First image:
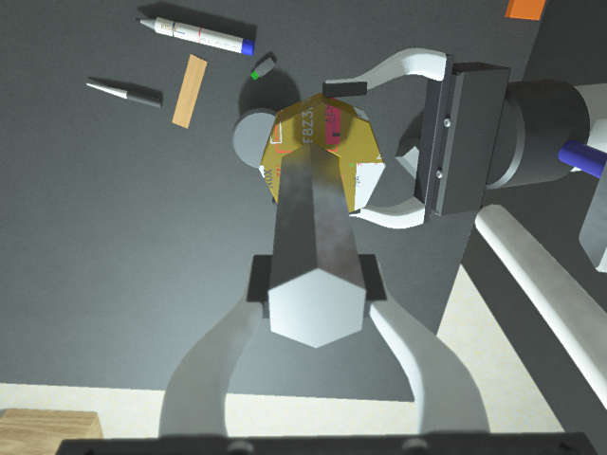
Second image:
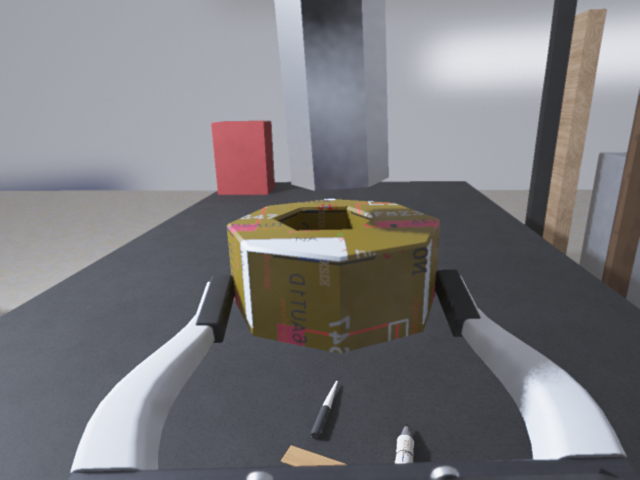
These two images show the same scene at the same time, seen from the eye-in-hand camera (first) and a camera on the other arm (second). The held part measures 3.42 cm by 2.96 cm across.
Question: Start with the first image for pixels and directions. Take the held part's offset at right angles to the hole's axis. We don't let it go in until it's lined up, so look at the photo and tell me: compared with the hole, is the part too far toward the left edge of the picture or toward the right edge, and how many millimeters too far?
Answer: Toward the left edge, 2 mm

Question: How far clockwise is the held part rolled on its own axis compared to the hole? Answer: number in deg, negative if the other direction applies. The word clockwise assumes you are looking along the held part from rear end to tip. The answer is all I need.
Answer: 1

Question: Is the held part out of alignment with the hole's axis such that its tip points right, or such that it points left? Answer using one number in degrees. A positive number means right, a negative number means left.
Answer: 0

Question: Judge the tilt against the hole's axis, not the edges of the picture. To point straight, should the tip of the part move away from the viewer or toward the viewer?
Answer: away

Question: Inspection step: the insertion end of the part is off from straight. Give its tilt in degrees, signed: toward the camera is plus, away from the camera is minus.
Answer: 3°

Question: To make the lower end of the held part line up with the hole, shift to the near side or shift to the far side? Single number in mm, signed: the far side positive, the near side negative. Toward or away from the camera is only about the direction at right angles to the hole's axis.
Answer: 6

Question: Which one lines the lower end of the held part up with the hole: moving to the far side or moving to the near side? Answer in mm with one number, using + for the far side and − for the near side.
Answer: 6

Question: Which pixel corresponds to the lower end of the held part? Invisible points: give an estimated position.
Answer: [309, 171]

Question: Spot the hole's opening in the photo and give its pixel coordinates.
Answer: [313, 172]

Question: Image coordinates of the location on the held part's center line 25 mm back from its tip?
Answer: [310, 192]

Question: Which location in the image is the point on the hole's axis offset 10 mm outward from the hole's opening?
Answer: [313, 179]

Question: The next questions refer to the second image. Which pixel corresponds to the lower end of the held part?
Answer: [340, 180]

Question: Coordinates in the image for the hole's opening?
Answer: [324, 217]

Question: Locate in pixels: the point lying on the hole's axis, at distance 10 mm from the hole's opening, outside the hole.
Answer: [324, 189]

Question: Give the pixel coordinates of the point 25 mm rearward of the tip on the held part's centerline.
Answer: [335, 106]

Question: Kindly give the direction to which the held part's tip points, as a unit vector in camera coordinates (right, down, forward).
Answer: [0.07, 0.95, 0.31]

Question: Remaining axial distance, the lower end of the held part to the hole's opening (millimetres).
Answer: 12 mm

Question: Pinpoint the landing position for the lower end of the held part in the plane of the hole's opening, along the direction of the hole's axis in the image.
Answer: [340, 215]

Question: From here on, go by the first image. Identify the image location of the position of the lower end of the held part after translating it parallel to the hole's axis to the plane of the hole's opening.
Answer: [308, 163]
